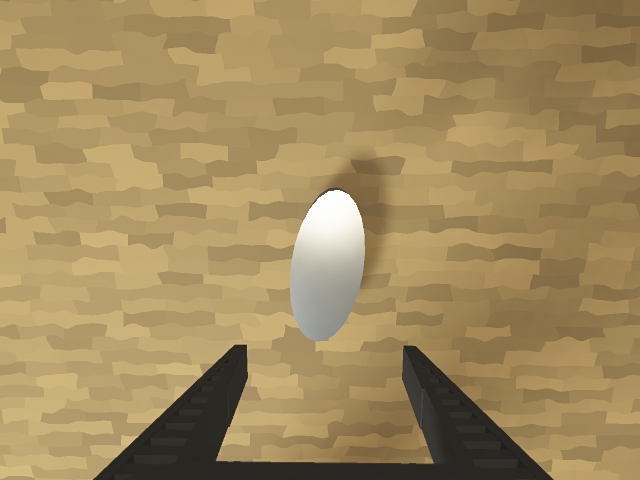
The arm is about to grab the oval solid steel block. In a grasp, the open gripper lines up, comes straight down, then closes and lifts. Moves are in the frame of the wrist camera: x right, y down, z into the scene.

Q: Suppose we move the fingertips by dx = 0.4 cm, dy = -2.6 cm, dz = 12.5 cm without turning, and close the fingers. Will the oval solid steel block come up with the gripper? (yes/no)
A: no

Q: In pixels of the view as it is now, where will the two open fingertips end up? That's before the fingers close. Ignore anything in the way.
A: (285, 271) and (372, 272)

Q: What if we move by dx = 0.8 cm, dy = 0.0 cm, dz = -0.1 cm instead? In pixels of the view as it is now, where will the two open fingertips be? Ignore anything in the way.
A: (266, 361) and (422, 362)

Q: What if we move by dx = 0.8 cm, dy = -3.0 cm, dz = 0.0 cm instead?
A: (265, 288) and (421, 289)

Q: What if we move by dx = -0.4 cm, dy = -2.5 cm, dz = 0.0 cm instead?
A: (237, 300) and (392, 301)

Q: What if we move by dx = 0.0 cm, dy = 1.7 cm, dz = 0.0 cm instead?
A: (247, 402) and (402, 404)

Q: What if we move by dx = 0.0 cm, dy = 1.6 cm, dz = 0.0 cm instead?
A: (247, 399) and (402, 401)

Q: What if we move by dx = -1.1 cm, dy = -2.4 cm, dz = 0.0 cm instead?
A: (219, 302) and (374, 303)

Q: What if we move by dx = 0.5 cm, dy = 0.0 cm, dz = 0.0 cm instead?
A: (259, 361) and (414, 362)

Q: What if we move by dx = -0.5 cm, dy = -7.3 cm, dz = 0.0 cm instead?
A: (236, 183) and (391, 183)
